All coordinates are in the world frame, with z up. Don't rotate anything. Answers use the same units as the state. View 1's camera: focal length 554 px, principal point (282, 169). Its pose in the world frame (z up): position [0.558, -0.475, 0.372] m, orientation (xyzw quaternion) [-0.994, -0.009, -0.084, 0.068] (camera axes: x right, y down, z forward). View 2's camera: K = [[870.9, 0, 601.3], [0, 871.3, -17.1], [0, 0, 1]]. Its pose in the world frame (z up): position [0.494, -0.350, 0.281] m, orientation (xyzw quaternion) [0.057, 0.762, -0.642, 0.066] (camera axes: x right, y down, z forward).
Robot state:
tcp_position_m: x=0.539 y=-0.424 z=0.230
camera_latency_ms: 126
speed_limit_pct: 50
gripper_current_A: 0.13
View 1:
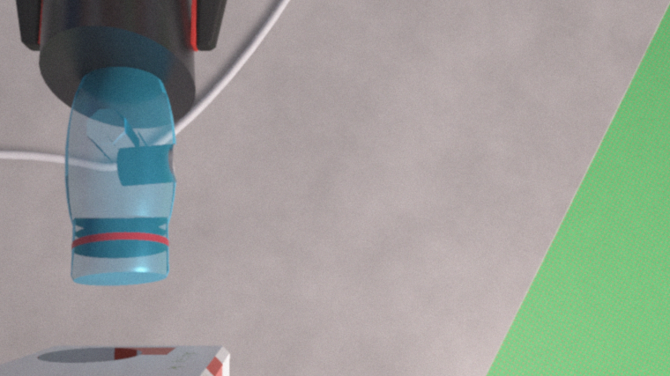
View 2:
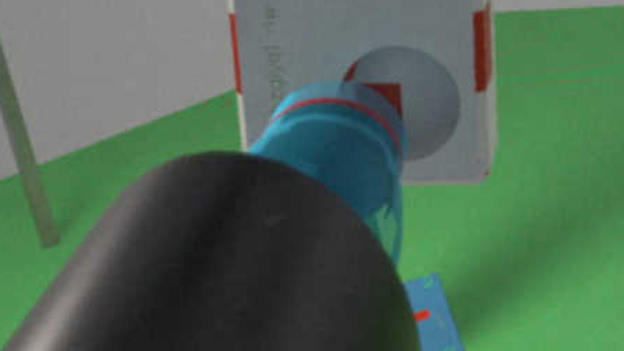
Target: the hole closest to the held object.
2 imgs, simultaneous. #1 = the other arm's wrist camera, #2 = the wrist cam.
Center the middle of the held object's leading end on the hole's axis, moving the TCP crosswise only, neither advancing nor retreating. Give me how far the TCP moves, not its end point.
x=-0.006 y=0.000 z=-0.001
